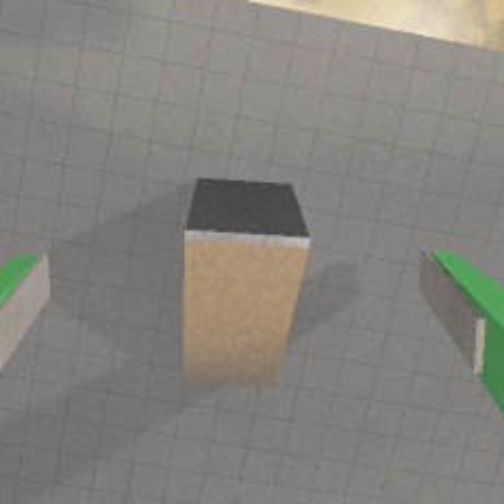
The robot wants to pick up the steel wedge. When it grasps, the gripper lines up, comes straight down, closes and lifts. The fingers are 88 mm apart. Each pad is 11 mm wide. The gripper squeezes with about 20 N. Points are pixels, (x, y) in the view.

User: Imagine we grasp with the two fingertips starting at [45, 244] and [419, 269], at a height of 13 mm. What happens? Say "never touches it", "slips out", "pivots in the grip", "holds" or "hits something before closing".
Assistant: holds
